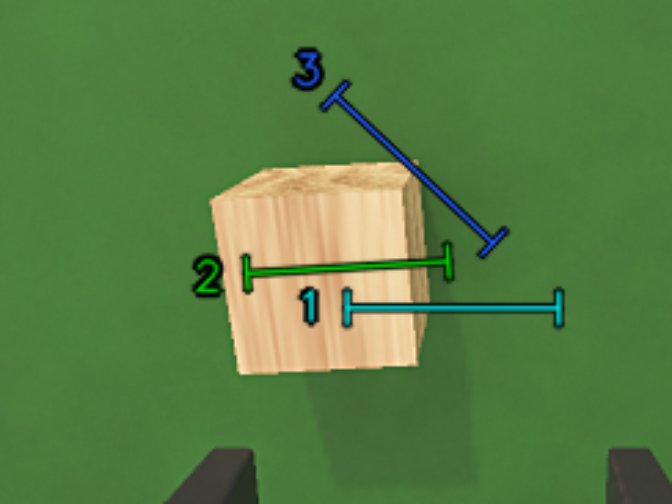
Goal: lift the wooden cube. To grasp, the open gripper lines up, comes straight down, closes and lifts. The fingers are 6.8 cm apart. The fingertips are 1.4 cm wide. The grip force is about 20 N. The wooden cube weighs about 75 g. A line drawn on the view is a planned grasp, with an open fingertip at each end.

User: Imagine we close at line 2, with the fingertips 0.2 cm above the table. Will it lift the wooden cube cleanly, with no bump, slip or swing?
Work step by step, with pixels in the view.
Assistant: Open fingertips: (247, 273) and (448, 261)
Way in: clear.
The fingers overlap it by 4.8 cm from their tips.
Width at the pads: 4.9 cm
Once gripped, the pads press on it head-on.
Weight: about 75 g
Center of mass: (335, 259), 0.9 cm horizontally from the middle of where it's gripped
The pads can hold that.
Answer: Yes.
